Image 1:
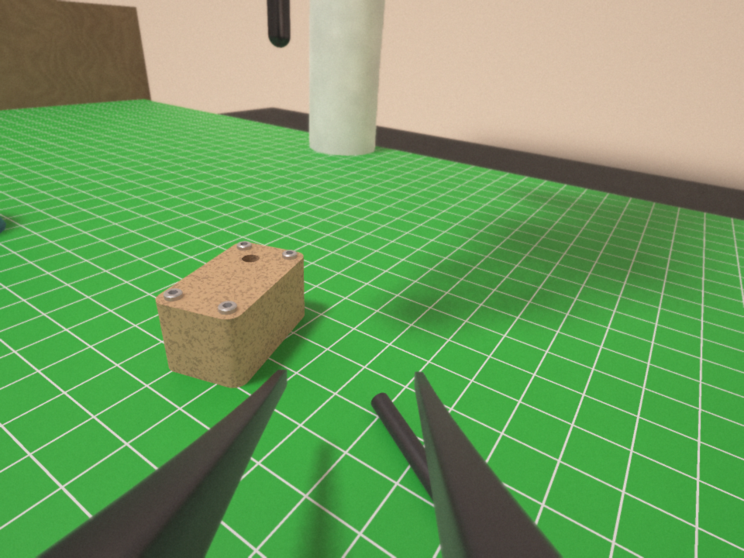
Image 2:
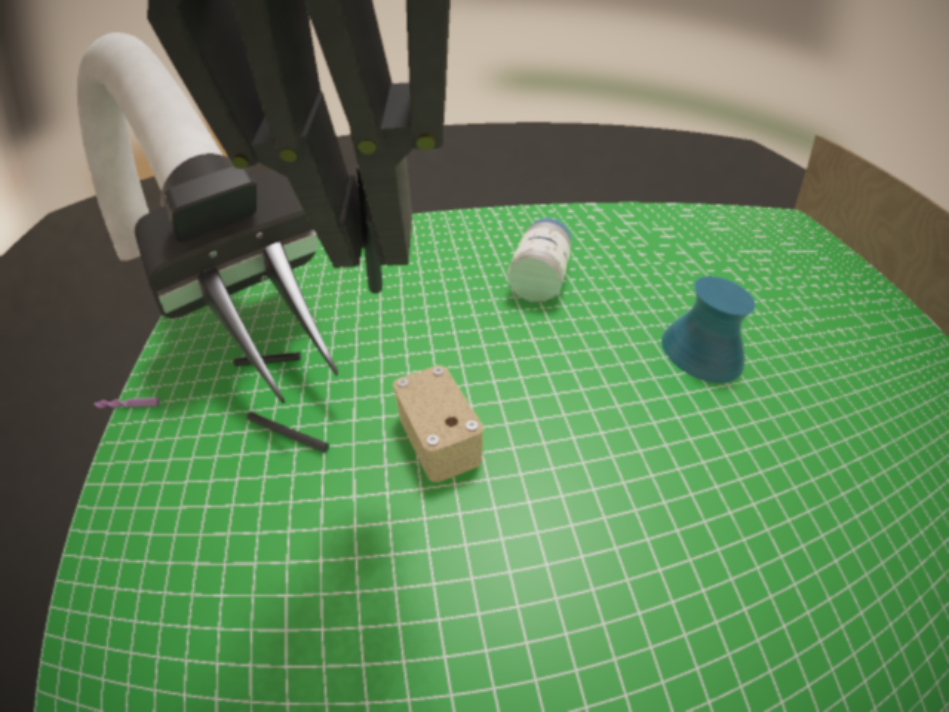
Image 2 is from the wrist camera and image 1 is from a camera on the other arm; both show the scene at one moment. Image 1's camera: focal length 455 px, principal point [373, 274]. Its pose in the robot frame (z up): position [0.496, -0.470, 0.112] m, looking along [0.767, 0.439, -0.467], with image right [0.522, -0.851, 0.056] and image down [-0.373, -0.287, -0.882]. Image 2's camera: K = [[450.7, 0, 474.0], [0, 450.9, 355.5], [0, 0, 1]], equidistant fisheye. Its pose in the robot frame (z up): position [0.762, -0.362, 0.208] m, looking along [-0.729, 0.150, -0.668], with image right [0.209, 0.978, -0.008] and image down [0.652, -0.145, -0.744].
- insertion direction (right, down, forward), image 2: [0.01, 0.74, 0.67]
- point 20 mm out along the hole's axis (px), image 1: [247, 211]

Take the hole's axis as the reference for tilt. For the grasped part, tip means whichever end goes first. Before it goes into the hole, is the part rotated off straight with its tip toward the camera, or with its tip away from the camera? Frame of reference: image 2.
It's rotated with its tip away from the camera.

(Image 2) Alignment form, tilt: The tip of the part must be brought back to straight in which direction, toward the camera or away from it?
The tip must be brought back 4.0° toward the camera.
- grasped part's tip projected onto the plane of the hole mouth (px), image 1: [288, 285]
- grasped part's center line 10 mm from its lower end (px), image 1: [278, 7]
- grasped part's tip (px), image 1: [279, 47]
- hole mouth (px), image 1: [250, 258]
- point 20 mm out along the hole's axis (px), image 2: [449, 395]

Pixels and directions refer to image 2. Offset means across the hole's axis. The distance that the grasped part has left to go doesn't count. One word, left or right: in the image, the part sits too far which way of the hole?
left

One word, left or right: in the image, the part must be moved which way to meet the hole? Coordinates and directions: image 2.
right

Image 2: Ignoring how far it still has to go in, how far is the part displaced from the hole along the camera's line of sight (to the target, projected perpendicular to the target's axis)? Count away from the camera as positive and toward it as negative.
+6.8 mm

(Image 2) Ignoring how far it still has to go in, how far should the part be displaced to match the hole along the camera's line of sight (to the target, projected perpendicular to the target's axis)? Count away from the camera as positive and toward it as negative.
-6.8 mm
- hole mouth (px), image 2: [451, 421]
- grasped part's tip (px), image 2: [376, 292]
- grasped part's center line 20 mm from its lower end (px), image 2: [372, 251]
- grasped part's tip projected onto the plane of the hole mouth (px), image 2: [399, 418]

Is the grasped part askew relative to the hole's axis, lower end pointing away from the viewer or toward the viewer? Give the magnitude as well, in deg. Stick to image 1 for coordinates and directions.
5.0° toward
